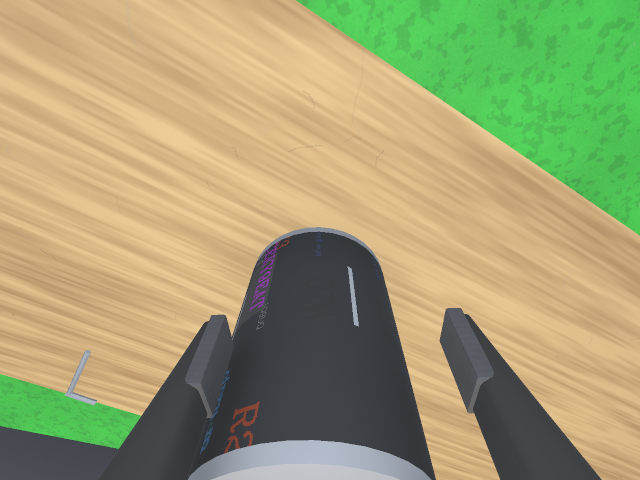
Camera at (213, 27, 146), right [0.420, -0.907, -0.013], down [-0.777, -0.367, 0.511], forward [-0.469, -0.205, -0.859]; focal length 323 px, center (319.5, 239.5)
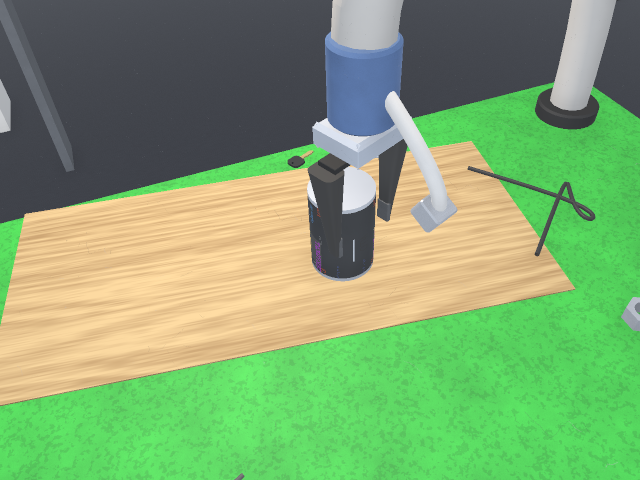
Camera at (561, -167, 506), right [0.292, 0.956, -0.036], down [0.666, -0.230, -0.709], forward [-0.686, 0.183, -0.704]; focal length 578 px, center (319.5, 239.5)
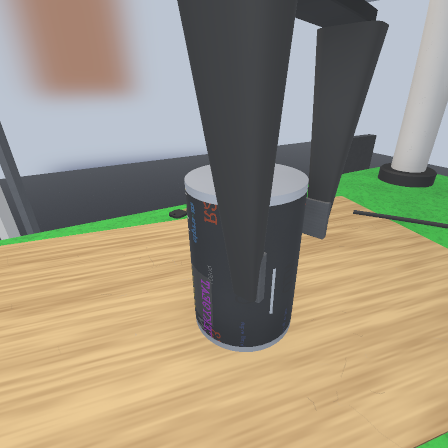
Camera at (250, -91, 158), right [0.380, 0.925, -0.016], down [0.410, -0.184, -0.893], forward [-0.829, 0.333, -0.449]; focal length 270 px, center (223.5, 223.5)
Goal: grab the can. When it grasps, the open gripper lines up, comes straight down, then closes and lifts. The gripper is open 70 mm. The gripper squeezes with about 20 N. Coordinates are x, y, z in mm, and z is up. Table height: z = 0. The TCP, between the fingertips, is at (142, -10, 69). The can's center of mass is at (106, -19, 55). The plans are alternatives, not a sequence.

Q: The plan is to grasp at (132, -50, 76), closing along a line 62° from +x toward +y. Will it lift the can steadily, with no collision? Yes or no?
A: No

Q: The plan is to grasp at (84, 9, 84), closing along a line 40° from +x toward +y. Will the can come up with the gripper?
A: No

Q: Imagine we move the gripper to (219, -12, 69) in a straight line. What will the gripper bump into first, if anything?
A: Nothing
